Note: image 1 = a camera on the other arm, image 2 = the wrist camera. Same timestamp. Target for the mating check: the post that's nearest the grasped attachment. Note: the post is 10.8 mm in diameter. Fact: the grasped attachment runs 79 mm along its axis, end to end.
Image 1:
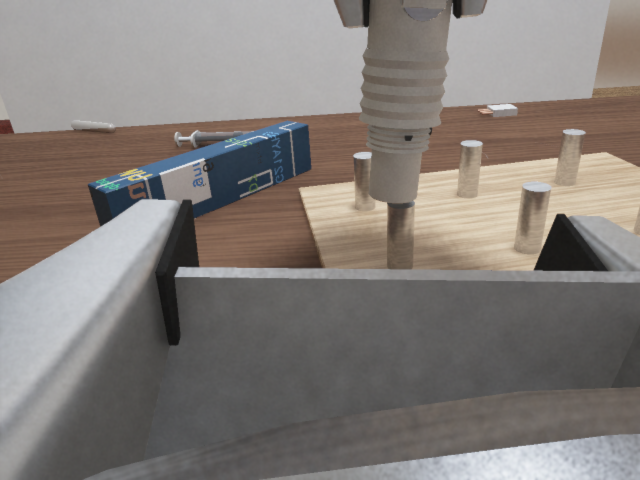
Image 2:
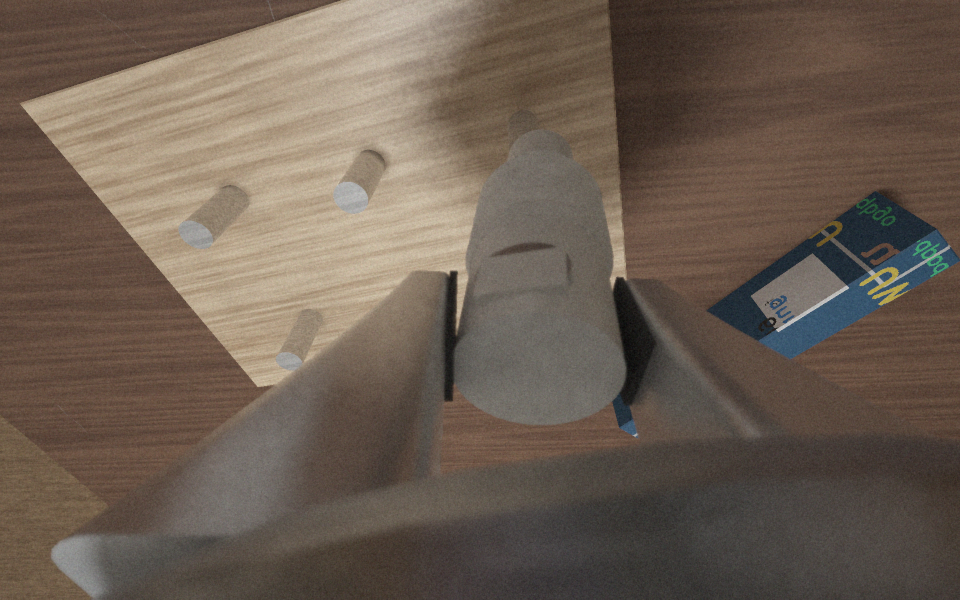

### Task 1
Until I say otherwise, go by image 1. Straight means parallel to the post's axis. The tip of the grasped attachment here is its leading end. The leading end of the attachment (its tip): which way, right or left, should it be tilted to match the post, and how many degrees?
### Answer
Right, 4.6°
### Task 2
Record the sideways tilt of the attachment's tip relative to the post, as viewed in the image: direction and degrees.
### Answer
Left, 4.6°
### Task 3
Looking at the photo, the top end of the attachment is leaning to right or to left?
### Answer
right
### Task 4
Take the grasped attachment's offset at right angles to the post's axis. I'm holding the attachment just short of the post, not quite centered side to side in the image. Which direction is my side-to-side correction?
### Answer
Rightward.
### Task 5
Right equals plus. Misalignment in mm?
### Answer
-3.3 mm
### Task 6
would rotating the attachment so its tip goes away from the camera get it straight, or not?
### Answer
yes
